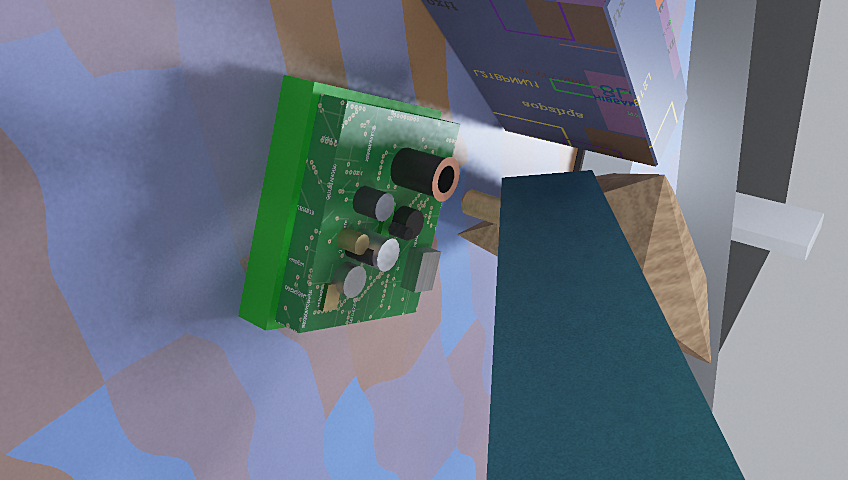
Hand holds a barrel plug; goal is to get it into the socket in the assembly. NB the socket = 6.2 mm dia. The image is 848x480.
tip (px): [466, 200]
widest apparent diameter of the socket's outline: 29 px
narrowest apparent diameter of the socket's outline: 15 px
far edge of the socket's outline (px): [453, 181]
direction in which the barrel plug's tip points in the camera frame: [-0.78, -0.29, 0.55]
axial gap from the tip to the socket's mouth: 5.1 mm
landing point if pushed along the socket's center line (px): [447, 194]
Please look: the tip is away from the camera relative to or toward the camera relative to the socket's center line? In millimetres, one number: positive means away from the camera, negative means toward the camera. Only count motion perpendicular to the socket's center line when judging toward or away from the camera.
2.3
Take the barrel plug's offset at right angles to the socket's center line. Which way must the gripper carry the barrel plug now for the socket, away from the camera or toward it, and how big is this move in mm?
Toward the camera, 2.3 mm.
